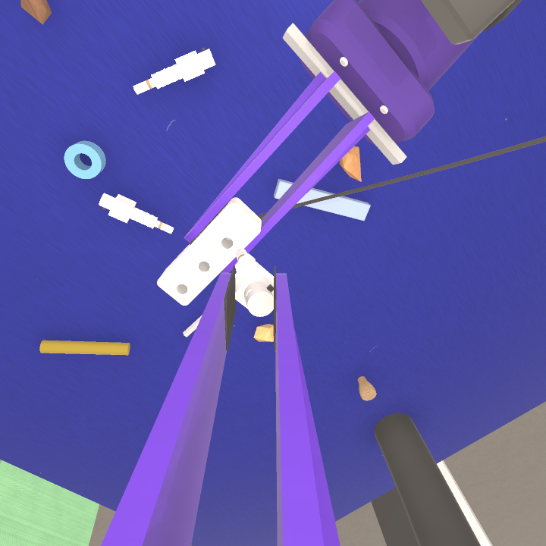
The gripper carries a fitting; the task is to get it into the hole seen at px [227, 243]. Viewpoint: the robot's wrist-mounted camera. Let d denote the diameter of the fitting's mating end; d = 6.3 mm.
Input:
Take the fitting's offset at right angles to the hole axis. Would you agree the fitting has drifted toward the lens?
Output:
No
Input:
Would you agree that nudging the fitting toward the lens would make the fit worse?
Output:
No
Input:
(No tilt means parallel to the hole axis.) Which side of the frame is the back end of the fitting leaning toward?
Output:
Right
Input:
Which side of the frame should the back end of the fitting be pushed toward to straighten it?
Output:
Left
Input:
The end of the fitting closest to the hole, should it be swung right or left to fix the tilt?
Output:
It should be swung right.
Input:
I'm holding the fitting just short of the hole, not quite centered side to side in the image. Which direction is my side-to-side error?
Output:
Rightward.
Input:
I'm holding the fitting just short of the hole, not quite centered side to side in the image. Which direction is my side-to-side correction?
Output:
Leftward.
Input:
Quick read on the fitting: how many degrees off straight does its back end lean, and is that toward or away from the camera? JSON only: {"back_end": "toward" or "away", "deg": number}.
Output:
{"back_end": "toward", "deg": 4}
